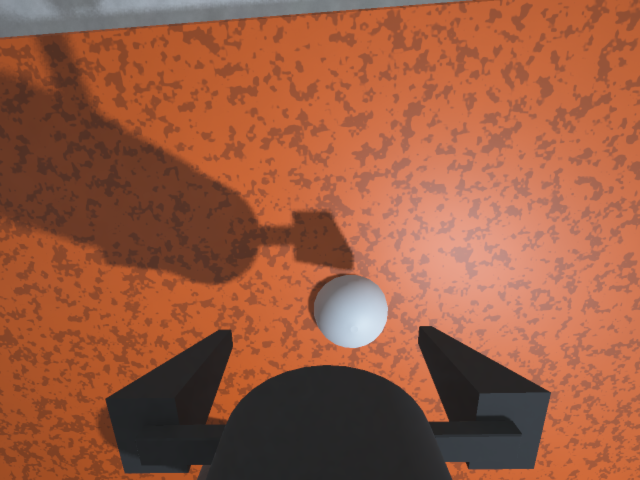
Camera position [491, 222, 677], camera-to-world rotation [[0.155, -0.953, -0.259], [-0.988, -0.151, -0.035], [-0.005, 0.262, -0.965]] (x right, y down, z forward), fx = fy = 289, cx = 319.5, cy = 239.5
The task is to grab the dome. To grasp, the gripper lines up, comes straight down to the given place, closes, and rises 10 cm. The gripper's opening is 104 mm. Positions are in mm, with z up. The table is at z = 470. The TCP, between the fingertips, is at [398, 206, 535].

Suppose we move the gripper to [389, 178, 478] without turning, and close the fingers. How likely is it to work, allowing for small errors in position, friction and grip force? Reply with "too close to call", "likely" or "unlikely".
likely
